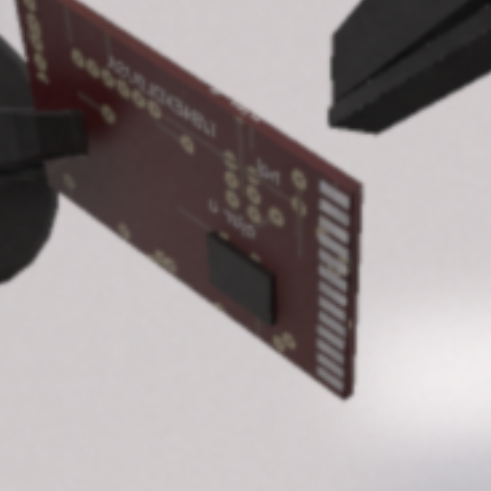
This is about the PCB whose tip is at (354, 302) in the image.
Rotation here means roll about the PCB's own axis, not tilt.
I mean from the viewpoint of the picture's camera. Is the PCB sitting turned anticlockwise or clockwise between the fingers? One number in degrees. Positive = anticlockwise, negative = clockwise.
18.4

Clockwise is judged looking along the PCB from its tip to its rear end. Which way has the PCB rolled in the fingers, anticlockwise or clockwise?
anticlockwise
